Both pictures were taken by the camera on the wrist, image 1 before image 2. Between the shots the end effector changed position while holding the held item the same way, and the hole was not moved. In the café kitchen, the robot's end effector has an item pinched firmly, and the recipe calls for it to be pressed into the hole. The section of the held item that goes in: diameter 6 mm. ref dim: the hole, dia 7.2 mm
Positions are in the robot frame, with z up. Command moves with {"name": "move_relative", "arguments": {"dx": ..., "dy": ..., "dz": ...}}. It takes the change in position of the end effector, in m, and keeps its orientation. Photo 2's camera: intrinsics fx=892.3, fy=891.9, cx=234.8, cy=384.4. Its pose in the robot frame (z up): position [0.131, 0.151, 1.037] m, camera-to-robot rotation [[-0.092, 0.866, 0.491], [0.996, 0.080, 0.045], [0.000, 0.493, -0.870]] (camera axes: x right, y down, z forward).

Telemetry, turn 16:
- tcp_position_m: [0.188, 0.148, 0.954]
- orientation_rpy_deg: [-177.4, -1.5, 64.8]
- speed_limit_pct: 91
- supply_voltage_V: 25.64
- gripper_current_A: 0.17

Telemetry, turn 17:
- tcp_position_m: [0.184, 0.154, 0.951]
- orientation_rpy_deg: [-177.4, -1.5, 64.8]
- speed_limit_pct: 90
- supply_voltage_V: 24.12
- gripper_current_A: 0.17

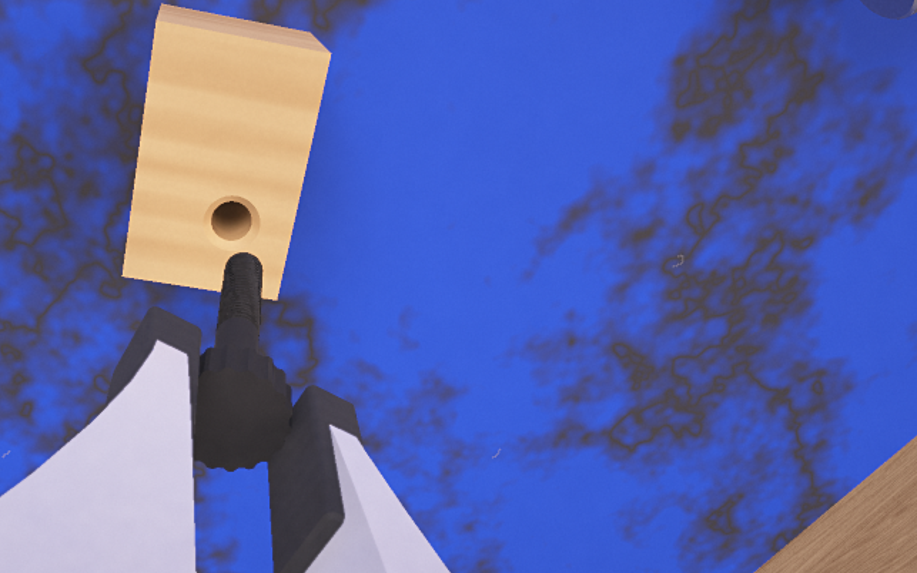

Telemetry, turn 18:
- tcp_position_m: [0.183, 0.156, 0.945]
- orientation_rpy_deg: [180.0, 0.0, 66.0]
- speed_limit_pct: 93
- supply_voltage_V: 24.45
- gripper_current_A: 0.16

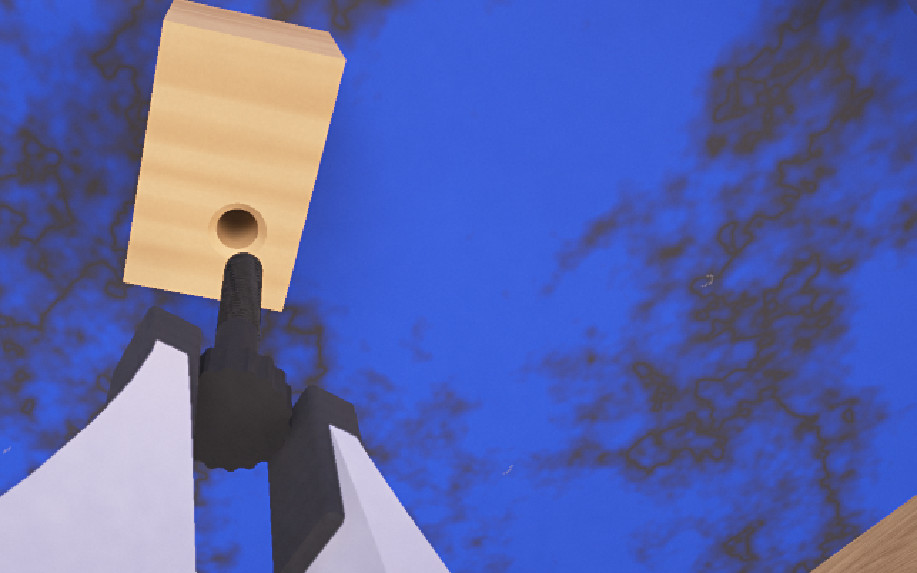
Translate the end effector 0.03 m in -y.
{"name": "move_relative", "arguments": {"dx": 0.000, "dy": -0.030, "dz": 0.000}}

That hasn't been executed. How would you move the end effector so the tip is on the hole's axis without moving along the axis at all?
{"name": "move_relative", "arguments": {"dx": 0.000, "dy": -0.001, "dz": 0.000}}
